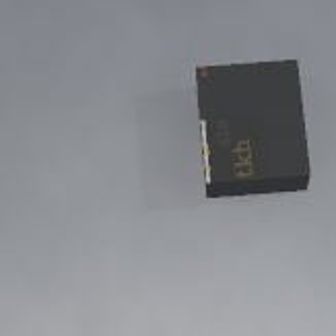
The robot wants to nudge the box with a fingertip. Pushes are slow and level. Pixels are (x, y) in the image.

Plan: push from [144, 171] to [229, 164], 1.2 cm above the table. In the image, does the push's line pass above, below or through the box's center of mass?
Below it

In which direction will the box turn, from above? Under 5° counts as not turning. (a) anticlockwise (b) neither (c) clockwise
a
